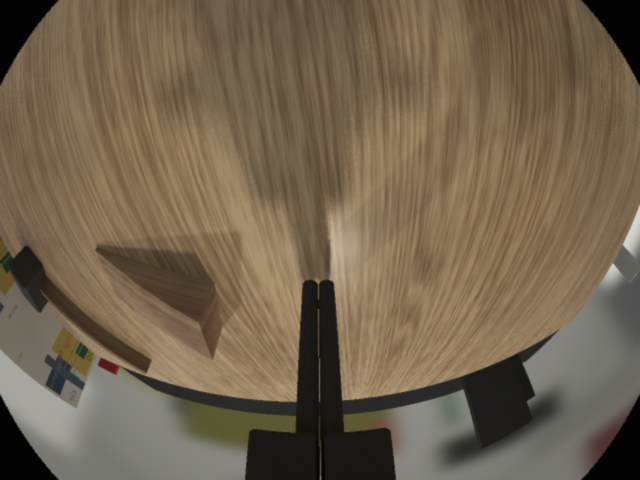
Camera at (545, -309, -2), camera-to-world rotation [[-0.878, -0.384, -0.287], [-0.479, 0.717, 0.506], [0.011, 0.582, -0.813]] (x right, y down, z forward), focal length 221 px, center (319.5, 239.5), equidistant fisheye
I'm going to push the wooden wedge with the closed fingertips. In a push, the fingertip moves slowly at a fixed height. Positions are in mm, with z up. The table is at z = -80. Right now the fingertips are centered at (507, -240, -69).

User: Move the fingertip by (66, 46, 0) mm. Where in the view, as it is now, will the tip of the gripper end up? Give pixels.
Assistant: (178, 298)

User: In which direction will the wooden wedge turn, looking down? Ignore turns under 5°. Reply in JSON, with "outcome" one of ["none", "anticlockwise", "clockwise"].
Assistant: {"outcome": "anticlockwise"}
